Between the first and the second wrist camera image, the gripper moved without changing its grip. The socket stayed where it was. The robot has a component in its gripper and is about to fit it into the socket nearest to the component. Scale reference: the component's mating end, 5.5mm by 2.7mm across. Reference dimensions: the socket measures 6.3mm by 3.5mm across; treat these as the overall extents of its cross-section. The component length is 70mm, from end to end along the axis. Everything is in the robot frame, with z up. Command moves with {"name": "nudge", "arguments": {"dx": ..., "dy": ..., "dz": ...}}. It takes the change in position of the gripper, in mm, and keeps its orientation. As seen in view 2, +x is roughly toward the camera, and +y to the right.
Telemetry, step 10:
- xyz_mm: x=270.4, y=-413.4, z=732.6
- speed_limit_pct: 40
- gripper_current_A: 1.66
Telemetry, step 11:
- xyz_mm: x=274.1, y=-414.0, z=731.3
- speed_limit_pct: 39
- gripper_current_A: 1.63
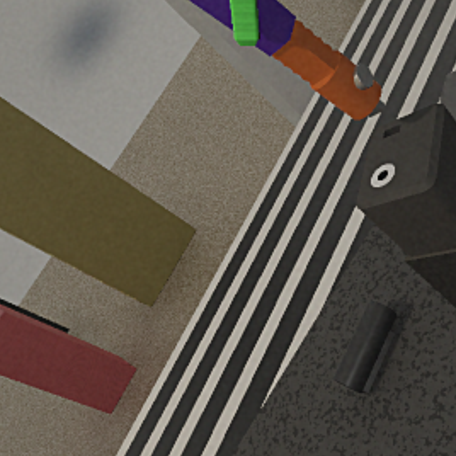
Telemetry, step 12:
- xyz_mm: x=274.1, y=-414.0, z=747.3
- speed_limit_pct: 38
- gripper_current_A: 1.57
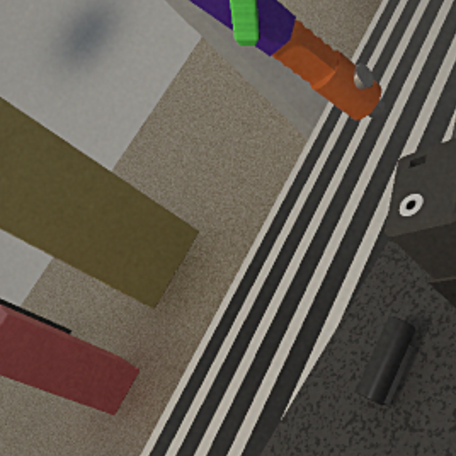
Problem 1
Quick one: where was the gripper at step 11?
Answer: x=274.1, y=-414.0, z=731.3

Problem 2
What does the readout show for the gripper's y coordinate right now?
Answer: -414.0 mm

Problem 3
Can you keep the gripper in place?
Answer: {"name": "nudge", "arguments": {"dx": 0.0, "dy": 0.0, "dz": 0.0}}

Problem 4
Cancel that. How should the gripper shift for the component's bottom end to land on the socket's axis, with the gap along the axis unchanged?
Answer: {"name": "nudge", "arguments": {"dx": -1.5, "dy": -1.0, "dz": 0.0}}
